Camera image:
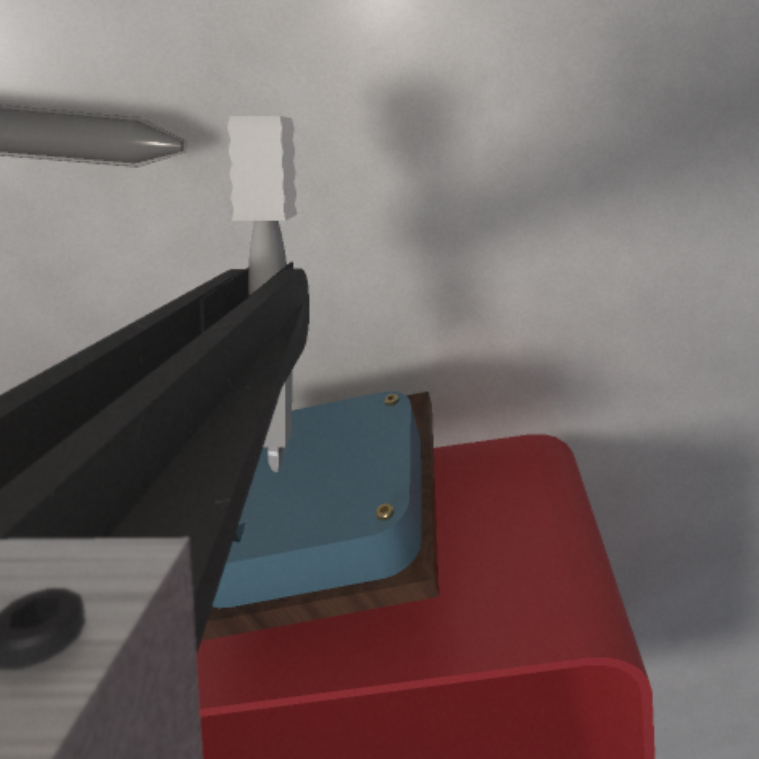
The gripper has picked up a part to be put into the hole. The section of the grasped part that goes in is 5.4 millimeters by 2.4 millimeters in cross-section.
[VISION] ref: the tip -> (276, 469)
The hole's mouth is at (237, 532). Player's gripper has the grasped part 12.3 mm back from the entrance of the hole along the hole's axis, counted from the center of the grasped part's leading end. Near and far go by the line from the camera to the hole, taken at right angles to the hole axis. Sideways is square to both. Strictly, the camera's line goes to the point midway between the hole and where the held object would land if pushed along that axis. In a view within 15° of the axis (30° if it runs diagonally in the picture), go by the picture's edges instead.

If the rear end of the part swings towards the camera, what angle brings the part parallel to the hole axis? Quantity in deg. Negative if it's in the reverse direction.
+7
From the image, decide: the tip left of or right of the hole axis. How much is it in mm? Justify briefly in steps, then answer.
Tip at (276, 469), hole at (237, 532)
Gap along the axis ≈ 12.3 mm
Pushed straight in, it lands at (292, 510)
Its miss has a component of 59.8 px right
Scale that way ≈ 4.7 px/mm
Offset = 59.8 / 4.7 = 12.7 mm
Final answer: 12.7 mm right
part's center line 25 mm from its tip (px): (272, 363)
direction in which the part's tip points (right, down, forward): [0.01, 0.99, 0.13]
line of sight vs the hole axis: 51°
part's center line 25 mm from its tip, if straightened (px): (241, 378)
